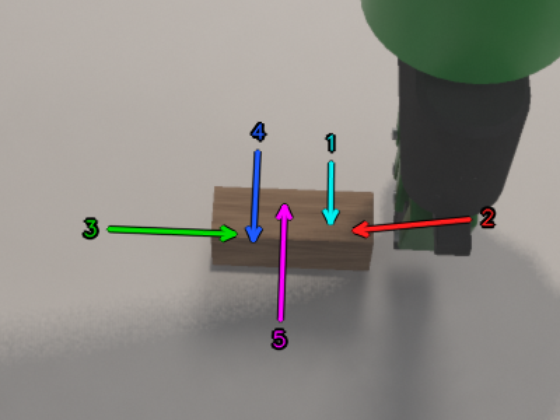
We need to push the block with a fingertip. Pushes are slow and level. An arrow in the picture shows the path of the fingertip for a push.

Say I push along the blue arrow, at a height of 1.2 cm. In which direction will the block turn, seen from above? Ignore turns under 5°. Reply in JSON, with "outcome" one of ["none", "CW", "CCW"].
{"outcome": "CCW"}
